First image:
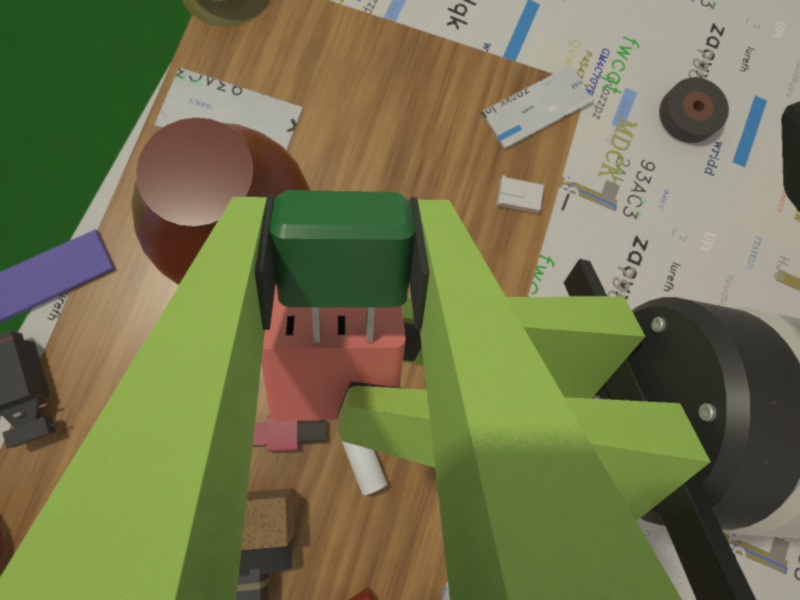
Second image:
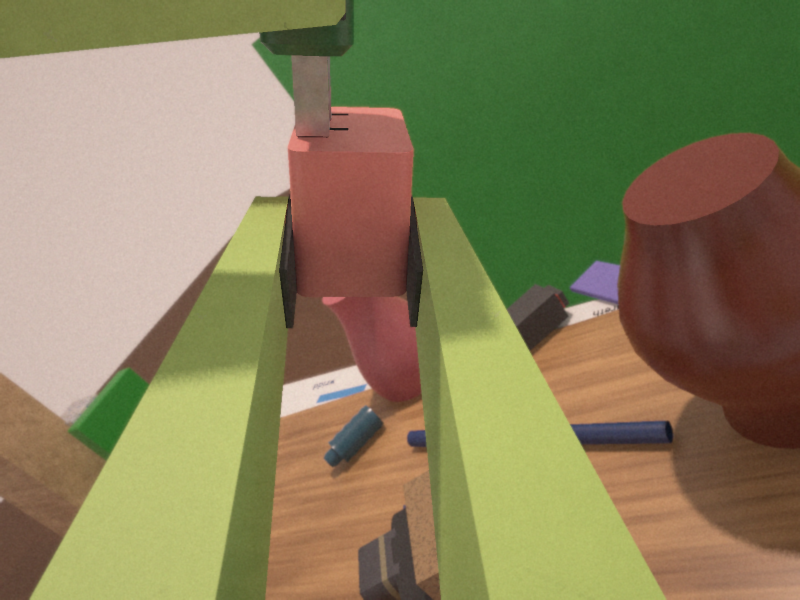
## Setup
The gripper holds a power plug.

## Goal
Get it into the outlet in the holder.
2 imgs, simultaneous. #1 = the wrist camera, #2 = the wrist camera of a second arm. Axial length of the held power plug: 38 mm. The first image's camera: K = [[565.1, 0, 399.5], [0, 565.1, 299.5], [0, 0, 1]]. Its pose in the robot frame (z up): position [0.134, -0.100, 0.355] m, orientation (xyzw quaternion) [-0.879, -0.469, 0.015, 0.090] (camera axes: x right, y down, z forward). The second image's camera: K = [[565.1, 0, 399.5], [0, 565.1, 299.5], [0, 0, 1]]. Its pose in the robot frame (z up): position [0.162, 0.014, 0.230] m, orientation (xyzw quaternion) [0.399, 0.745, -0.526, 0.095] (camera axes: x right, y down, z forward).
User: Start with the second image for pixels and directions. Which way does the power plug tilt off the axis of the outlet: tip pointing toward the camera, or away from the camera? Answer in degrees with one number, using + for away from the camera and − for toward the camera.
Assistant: 0.0
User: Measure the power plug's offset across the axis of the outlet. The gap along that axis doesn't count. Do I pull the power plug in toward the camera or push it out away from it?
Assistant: Push it out away from the camera, 7 mm.
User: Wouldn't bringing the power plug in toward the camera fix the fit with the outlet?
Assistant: No
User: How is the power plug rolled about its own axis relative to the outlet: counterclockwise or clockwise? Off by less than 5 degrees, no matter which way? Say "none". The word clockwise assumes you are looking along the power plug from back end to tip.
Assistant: none
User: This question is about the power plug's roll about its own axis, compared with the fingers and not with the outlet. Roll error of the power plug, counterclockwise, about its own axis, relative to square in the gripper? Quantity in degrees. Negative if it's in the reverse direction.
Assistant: 0.0
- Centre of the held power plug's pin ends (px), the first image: (343, 334)
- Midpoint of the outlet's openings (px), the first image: (316, 325)
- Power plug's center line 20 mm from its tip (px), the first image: (343, 273)
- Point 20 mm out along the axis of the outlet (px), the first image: (312, 264)
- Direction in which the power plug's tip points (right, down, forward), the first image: [-0.07, 0.72, 0.69]
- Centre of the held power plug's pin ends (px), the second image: (314, 128)
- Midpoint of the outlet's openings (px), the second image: (332, 121)
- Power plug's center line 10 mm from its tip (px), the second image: (312, 75)
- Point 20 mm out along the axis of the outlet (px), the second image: (329, 15)
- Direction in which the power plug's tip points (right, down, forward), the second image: [-0.04, 0.86, 0.51]
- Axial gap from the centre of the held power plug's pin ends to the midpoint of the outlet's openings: 0.0 cm
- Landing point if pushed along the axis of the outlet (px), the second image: (314, 129)
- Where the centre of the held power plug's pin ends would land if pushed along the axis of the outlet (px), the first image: (343, 334)
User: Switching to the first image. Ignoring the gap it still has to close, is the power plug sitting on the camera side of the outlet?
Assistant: Yes
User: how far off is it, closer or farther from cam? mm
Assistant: closer, 4 mm
